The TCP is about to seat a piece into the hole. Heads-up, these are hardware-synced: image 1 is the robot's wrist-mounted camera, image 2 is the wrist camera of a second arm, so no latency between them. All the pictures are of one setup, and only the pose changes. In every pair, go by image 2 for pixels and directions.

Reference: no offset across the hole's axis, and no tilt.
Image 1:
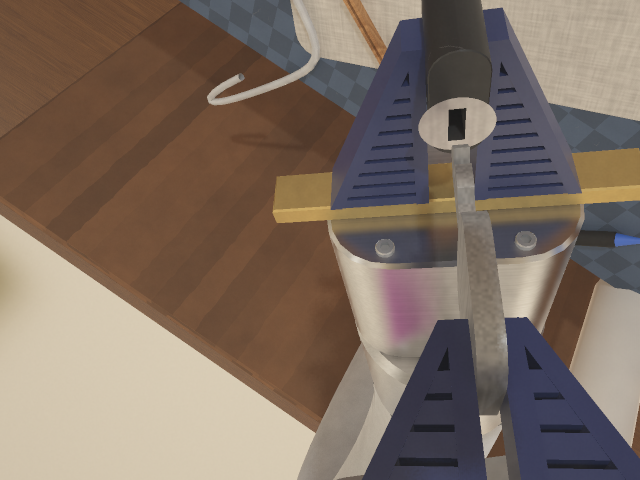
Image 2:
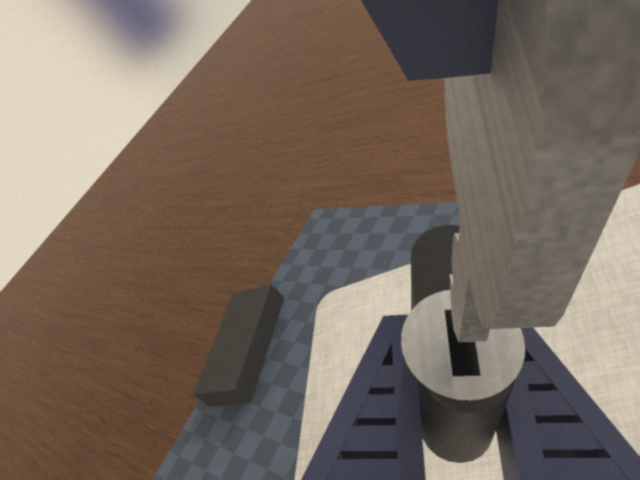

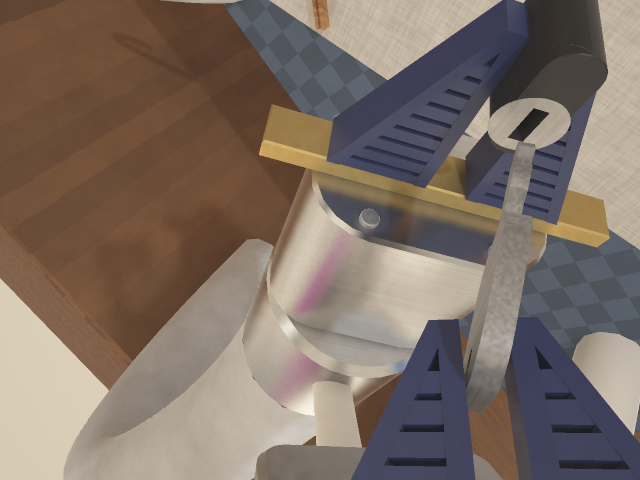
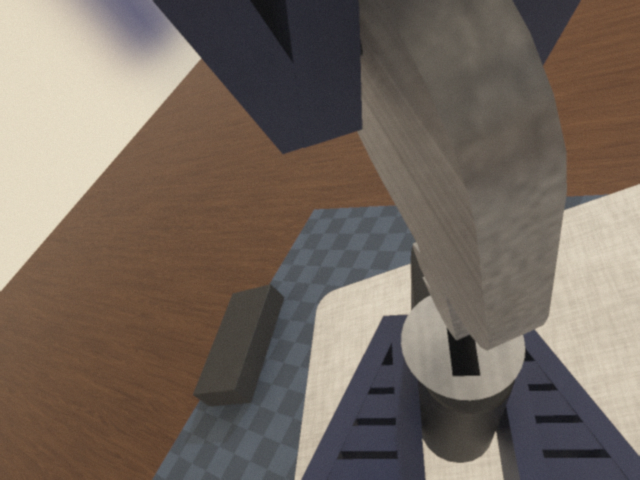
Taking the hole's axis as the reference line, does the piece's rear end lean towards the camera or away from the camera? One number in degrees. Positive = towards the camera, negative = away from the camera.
+7
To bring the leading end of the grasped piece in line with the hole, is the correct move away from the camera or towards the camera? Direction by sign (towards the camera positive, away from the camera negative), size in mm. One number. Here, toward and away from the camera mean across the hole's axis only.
+0.4
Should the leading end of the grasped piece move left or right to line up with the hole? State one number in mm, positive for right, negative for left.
+1.4
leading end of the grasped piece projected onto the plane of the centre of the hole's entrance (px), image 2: (450, 336)
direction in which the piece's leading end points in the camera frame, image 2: [0.29, 0.49, 0.82]

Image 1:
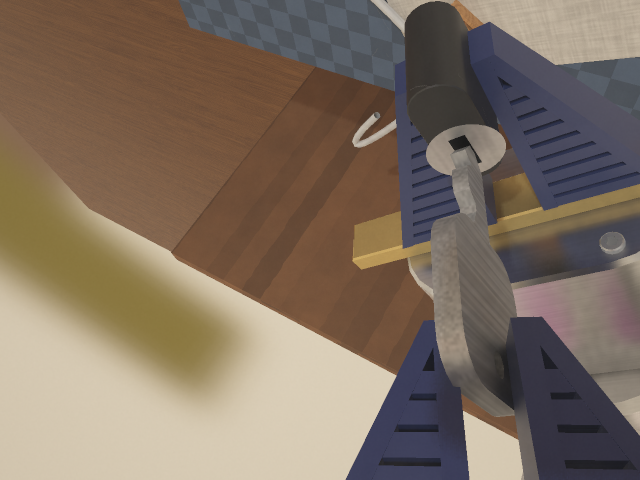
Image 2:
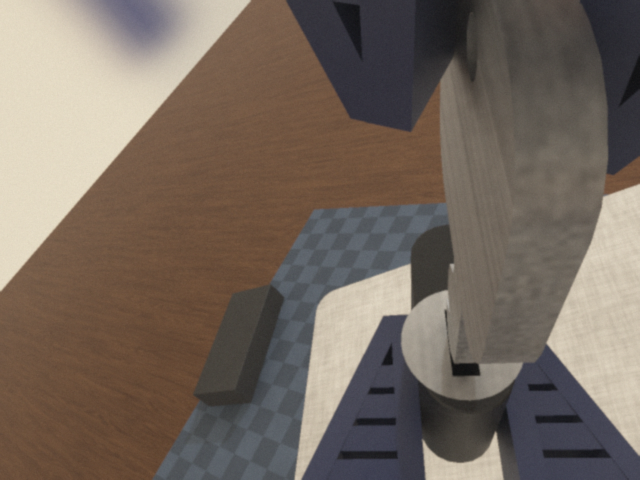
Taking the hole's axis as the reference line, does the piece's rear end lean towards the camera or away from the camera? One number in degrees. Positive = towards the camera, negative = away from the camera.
0
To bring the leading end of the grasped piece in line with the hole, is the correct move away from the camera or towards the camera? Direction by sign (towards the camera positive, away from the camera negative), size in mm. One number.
+0.1
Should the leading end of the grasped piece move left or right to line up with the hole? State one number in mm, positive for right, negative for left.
+0.1
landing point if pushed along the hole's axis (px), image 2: (460, 340)
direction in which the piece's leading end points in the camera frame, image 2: [0.14, 0.58, 0.80]
